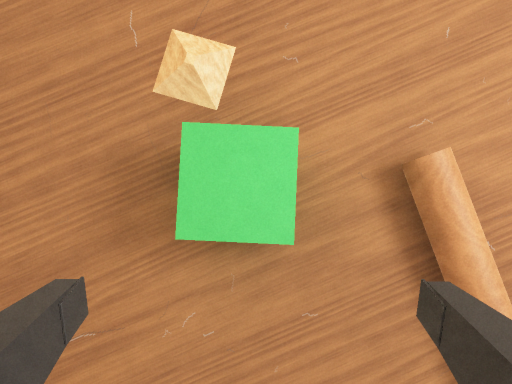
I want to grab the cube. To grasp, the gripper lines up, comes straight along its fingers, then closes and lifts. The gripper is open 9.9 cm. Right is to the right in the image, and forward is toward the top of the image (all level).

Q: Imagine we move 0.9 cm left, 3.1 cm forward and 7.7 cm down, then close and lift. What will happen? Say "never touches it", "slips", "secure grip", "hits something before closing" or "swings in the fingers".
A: secure grip

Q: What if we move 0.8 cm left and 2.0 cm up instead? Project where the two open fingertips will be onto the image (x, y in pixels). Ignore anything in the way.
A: (20, 311) and (419, 313)

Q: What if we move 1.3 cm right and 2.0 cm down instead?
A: (146, 284) and (431, 285)

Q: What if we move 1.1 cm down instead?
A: (100, 288) and (405, 290)

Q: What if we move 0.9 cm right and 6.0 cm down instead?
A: (163, 268) and (383, 270)

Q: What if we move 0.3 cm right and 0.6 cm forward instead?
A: (96, 273) and (426, 276)
